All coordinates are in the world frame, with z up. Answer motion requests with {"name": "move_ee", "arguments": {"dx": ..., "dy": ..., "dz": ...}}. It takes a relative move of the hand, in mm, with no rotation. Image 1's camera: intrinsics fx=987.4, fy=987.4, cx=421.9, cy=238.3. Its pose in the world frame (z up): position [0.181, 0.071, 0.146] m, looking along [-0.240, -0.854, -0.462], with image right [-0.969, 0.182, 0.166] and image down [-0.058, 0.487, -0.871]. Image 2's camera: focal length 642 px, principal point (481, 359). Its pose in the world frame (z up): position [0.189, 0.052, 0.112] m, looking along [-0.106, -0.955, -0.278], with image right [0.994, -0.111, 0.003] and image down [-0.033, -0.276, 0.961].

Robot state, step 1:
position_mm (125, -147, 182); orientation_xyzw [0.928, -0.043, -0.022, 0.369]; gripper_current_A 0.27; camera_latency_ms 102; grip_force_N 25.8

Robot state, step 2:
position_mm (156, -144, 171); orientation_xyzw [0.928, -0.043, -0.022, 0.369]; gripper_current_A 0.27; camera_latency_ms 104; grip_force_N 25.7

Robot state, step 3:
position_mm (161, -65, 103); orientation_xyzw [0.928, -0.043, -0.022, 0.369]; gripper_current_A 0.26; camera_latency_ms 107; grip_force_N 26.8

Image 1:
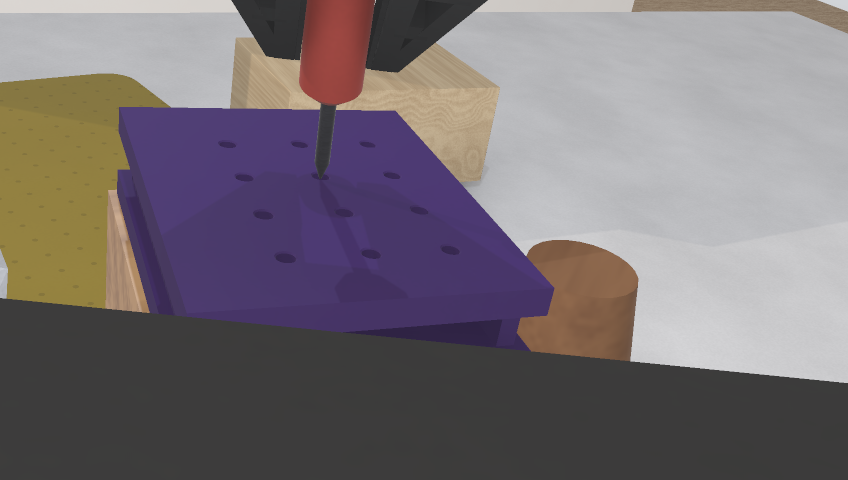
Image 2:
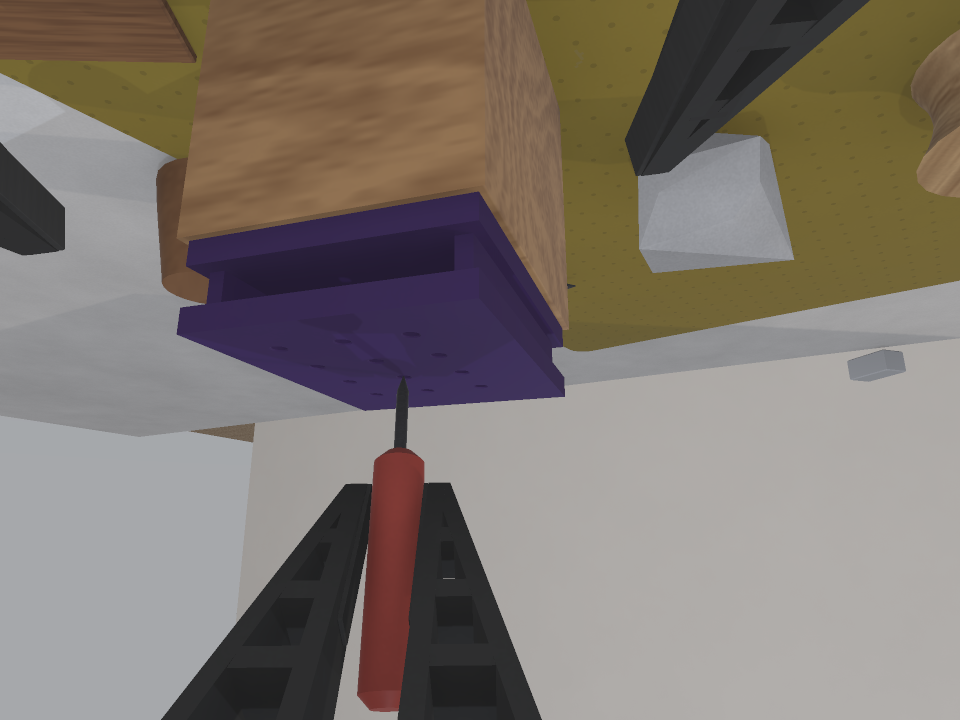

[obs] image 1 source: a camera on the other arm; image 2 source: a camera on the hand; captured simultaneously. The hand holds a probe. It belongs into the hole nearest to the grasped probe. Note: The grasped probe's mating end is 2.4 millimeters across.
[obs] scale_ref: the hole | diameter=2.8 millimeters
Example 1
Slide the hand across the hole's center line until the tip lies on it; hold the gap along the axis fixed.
{"name": "move_ee", "arguments": {"dx": 0, "dy": -1, "dz": 0}}
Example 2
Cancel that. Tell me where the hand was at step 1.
(125, -147, 182)
